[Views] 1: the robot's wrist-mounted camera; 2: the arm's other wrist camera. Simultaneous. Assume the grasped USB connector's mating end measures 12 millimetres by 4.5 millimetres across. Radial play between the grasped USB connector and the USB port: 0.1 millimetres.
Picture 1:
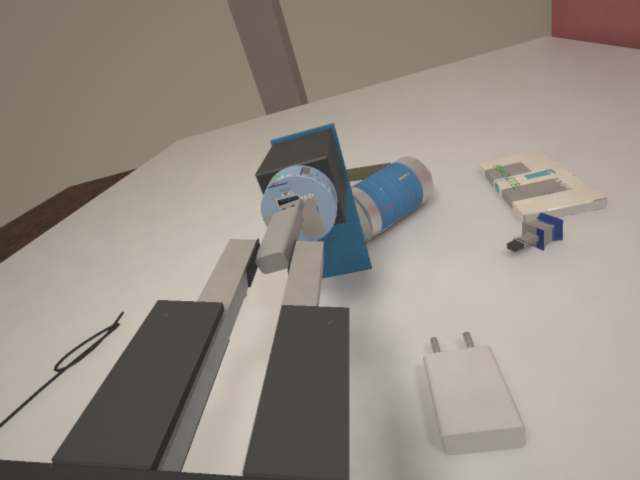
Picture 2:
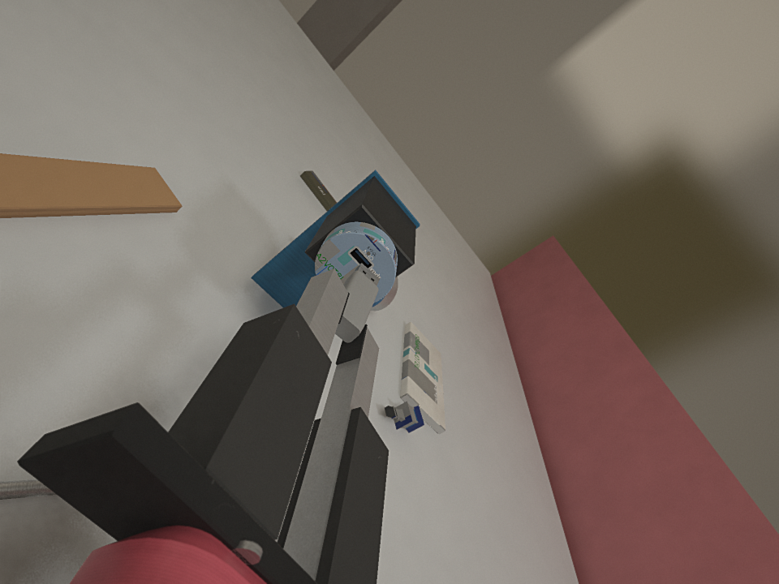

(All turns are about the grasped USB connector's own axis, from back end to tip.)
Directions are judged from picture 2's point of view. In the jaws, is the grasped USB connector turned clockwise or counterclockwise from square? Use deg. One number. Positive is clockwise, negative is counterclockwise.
-24
